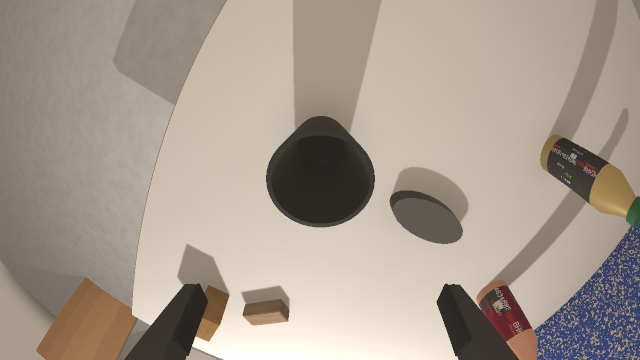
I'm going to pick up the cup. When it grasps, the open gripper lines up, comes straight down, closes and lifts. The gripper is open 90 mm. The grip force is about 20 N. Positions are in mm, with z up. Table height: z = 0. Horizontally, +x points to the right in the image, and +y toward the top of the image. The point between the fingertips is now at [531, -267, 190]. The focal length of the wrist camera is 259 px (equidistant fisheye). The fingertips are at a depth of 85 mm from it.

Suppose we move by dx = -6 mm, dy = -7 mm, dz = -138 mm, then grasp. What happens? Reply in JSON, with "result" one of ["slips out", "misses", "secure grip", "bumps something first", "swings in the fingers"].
{"result": "secure grip"}

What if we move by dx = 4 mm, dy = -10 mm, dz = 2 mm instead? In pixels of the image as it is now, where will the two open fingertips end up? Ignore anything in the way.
[218, 311] and [442, 309]

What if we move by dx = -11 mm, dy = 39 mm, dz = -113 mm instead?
[241, 119] and [372, 117]

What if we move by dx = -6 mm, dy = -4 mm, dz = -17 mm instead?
[207, 269] and [413, 271]

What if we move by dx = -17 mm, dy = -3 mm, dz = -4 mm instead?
[175, 284] and [395, 294]
